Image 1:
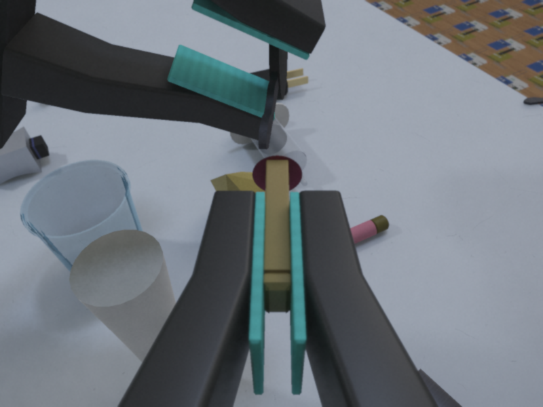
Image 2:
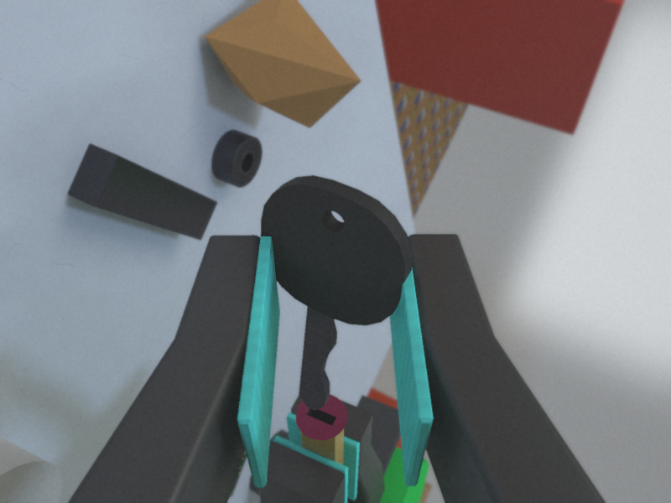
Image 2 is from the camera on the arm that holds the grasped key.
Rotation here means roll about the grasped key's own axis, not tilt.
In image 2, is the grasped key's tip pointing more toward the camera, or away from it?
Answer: away
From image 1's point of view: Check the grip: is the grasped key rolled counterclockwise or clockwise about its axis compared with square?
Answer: counterclockwise
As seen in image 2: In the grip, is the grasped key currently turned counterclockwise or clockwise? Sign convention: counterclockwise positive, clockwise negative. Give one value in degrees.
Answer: -28
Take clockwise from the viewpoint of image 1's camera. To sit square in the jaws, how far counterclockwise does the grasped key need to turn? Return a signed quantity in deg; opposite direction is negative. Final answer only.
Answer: -28
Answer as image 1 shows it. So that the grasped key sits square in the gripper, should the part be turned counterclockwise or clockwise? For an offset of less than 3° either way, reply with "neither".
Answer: clockwise
